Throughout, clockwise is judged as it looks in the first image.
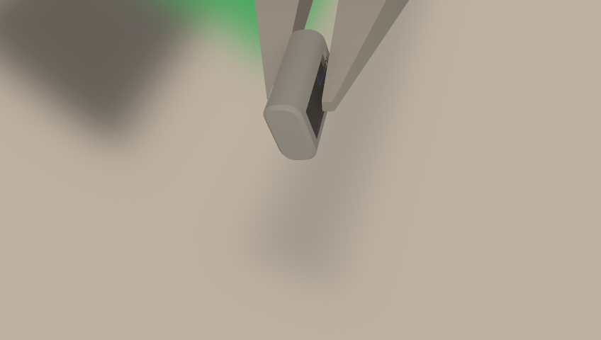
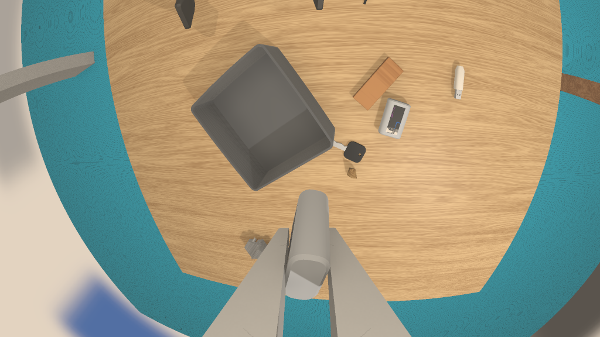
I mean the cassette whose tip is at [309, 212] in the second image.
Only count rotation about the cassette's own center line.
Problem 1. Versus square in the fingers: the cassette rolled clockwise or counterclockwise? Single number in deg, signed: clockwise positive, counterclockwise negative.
-12
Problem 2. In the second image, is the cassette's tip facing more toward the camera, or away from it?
Away
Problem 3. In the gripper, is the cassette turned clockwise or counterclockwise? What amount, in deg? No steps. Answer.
Counterclockwise, 12°
